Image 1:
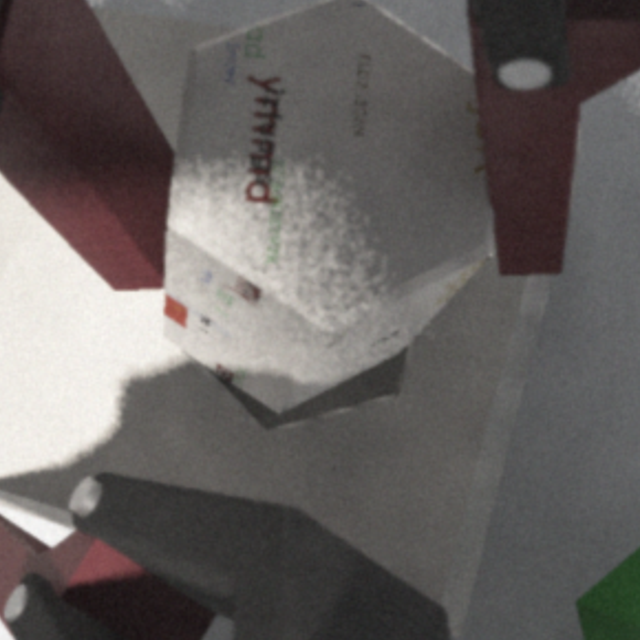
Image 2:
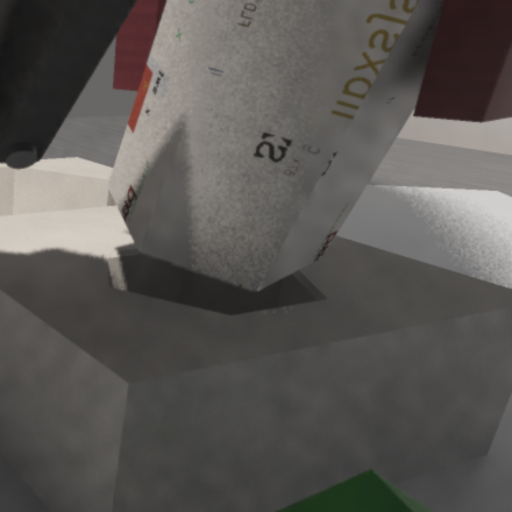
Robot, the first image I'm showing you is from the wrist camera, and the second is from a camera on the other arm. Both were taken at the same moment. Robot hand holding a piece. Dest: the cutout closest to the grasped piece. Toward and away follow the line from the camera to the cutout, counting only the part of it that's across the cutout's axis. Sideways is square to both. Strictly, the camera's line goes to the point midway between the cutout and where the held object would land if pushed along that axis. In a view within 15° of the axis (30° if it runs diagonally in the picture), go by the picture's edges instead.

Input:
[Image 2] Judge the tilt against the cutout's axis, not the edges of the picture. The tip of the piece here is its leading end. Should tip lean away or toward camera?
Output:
toward
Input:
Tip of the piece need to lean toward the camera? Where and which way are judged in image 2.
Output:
Yes
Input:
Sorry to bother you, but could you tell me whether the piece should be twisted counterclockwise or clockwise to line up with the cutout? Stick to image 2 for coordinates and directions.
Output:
Clockwise
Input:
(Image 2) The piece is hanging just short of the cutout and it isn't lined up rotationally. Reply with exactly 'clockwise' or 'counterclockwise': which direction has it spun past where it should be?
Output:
counterclockwise
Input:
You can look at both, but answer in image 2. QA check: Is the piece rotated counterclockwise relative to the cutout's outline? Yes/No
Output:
Yes
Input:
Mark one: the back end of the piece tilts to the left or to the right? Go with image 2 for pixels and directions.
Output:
right
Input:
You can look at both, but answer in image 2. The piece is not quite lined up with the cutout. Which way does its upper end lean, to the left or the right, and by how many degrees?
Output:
To the right, 13°
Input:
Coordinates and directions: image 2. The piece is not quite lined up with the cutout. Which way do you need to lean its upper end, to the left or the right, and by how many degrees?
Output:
To the left, 13°
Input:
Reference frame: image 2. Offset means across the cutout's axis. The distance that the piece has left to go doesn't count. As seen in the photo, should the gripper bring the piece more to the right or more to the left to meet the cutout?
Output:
It should bring it more to the right.
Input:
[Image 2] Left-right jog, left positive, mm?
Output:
-0.8 mm
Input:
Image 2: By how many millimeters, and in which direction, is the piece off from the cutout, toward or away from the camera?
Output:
0.8 mm away from the camera
